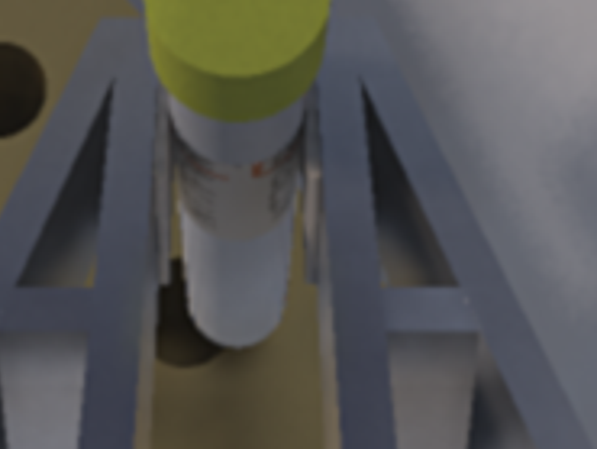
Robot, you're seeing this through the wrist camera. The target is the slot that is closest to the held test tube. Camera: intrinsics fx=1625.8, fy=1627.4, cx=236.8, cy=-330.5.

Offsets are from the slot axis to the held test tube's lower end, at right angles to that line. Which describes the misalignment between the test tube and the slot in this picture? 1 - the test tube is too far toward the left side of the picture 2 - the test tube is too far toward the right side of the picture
2
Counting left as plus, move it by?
5.0 mm
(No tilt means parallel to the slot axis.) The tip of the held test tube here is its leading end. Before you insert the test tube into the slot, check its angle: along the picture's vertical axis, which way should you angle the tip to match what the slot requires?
Up
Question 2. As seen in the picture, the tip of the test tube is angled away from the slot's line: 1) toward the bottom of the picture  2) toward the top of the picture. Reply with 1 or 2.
1
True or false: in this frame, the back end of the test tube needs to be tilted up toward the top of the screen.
False
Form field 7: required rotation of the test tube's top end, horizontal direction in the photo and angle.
Right, 5°
